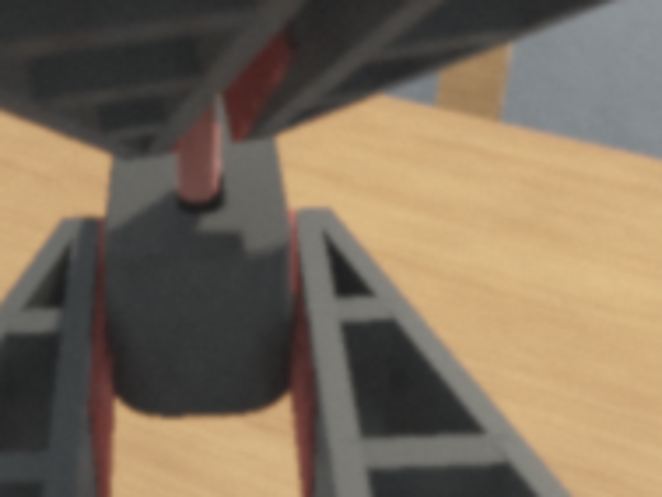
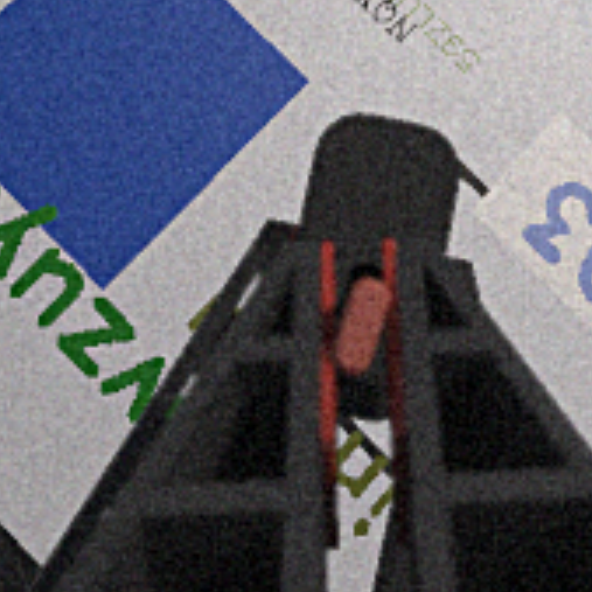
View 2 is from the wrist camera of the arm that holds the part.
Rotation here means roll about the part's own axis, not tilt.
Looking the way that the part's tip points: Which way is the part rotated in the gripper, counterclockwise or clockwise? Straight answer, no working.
Clockwise
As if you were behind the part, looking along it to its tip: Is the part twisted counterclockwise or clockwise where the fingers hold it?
Clockwise
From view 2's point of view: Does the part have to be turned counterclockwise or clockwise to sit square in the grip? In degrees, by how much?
Counterclockwise, 20°
